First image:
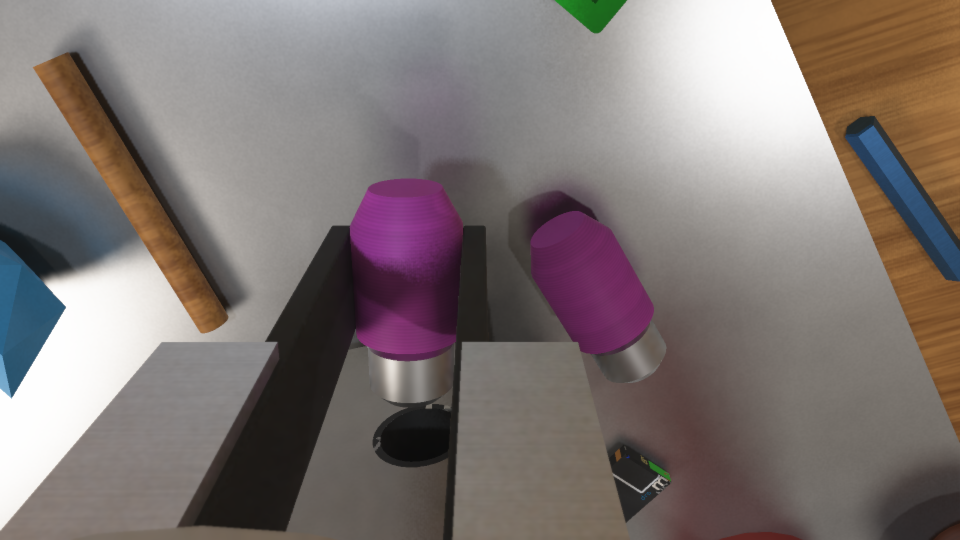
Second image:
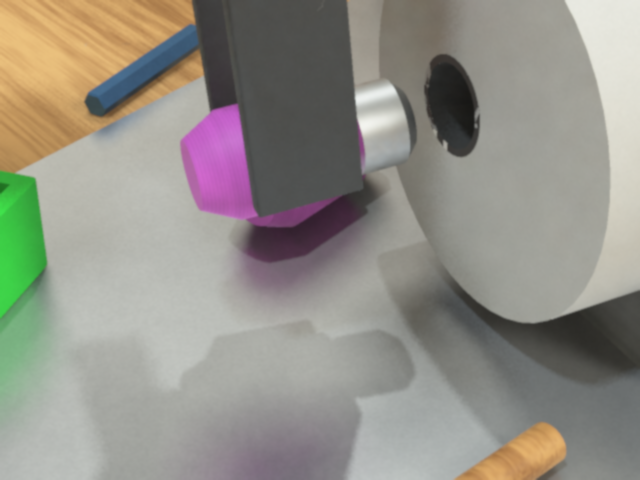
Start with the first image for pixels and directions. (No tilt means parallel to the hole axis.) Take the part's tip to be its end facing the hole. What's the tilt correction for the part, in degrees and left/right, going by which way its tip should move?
8° right
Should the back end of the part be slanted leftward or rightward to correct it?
It should be slanted leftward.
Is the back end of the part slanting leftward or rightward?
It slants rightward.
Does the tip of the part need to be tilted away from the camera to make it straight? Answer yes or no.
yes
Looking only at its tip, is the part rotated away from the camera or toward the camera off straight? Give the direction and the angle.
Toward the camera, 5°
